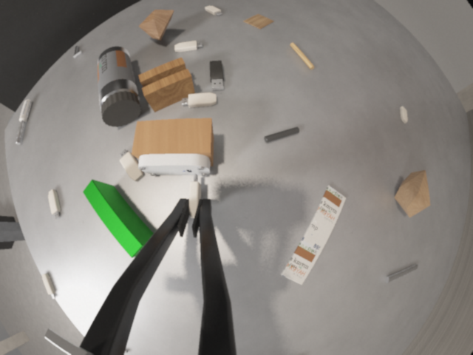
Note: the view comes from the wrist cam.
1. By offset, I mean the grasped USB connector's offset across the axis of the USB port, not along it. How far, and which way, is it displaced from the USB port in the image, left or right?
5.7 mm right

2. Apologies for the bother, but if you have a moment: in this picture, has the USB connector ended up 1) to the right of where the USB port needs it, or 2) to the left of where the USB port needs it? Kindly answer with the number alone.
1
